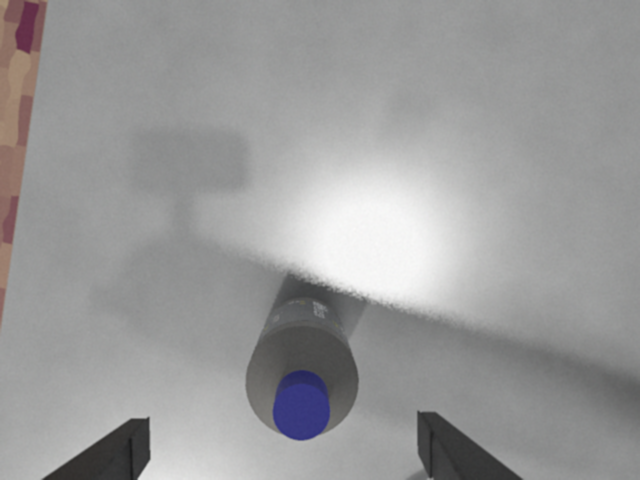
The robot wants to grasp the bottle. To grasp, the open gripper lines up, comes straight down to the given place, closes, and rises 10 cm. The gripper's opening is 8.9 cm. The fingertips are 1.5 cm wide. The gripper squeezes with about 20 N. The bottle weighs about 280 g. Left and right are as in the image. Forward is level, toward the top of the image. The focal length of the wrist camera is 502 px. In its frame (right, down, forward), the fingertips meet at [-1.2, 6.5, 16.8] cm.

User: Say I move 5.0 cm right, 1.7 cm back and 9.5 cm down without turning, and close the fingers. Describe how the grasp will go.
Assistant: A finger hits the bottle on the way in.

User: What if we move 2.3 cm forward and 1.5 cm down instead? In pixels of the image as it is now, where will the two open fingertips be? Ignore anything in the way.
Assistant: [162, 357] and [408, 353]

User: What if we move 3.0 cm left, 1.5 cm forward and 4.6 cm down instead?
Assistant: [111, 356] and [322, 352]
